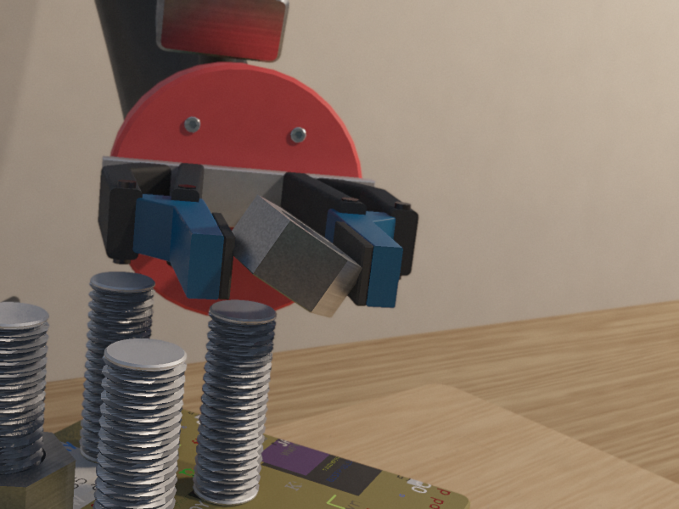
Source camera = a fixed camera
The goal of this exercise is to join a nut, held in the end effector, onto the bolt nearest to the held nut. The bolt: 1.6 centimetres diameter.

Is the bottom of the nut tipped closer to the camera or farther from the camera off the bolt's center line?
closer

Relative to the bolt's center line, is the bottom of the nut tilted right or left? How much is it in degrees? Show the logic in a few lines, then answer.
Bottom at [277, 282]
10 mm back along its center line: [303, 245]
If it were straight, that would be at [281, 238]
The difference has a component of 21.9 px right
At about 4.54 px/mm, that's 21.9 / 4.54 = 4.8 mm
Its rear end leans asin(4.8 / 10) = 29° that way, so its bottom points left
=> left, 29°

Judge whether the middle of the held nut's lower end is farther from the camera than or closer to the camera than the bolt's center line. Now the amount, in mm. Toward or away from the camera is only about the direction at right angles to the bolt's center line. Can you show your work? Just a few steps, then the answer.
Bottom at [277, 282], bolt at [243, 309]
Gap along the axis ≈ 8.1 mm
Pushed straight on, it lands at [273, 317]
Its miss has a component of 5.1 px closer to the camera
Scale that way ≈ 1.3 px/mm
Offset = 5.1 / 1.3 = 3.9 mm
=> closer, 3.9 mm

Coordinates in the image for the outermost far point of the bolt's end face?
[245, 300]

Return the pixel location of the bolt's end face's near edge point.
[242, 318]

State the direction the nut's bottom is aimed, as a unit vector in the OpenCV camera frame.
[-0.58, 0.82, 0.05]

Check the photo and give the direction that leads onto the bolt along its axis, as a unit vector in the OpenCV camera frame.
[-0.12, 0.97, 0.22]

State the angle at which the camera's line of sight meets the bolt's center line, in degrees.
73°

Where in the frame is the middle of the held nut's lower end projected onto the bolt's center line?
[247, 274]
